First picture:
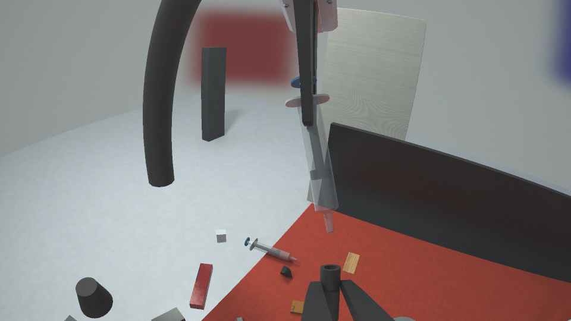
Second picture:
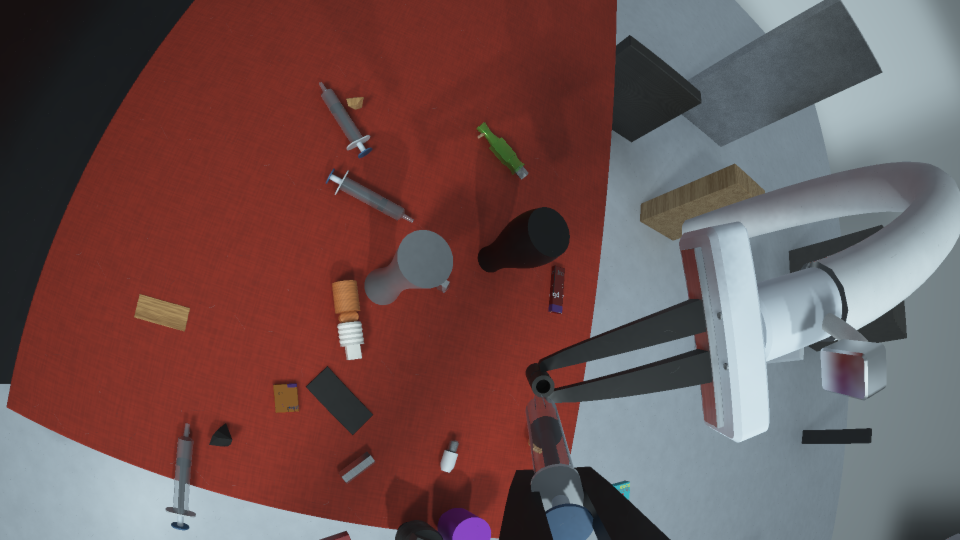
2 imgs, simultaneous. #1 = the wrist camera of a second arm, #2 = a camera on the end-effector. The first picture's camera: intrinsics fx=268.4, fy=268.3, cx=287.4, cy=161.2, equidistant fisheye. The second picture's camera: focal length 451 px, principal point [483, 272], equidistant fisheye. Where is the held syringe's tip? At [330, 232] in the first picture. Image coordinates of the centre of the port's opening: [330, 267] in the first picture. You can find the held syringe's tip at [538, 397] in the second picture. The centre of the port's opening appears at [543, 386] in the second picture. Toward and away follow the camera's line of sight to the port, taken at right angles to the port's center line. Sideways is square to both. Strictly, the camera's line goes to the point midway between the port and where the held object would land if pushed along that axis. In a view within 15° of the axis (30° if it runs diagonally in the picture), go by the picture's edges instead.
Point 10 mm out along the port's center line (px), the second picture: [545, 390]
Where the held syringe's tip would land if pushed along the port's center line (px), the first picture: [330, 264]
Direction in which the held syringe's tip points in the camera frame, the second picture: [0.02, -0.15, 0.99]
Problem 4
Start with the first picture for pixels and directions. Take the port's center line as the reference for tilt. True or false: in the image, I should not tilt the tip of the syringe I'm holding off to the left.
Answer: False
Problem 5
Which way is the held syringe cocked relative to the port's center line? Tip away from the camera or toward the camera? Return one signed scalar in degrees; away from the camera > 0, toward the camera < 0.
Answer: -2.0
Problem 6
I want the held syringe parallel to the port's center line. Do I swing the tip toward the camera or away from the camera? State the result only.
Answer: Away
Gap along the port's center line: 23.2 mm
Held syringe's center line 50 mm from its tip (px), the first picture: [318, 159]
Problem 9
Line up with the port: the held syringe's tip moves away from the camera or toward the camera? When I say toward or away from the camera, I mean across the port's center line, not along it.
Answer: Toward
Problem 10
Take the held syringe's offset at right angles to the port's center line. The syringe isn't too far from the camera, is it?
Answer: Yes, it is.
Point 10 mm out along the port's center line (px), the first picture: [330, 253]
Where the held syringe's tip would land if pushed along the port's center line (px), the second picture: [533, 387]
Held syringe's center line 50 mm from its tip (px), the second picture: [548, 443]
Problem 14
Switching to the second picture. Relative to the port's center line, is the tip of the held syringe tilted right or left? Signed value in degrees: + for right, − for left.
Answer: 5.8
